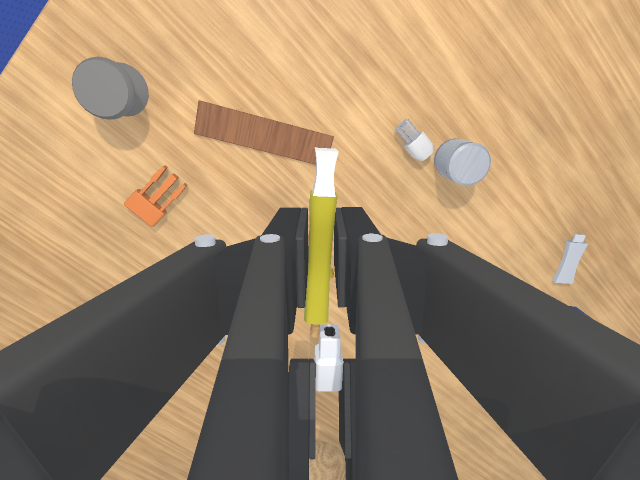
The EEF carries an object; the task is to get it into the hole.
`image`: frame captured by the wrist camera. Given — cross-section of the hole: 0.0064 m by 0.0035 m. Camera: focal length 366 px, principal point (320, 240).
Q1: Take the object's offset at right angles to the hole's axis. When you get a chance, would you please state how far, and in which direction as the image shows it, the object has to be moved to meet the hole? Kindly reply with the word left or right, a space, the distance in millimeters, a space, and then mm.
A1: right 6 mm
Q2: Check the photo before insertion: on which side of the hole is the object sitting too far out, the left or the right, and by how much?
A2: The left, 6 mm
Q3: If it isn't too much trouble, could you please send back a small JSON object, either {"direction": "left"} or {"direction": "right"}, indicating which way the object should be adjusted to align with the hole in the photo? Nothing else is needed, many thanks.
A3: {"direction": "right"}
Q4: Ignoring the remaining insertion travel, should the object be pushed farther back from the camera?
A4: Yes.
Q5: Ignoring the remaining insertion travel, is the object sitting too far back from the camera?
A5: No.
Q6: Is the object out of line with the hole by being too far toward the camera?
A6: Yes
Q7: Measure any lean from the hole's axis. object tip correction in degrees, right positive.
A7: 2
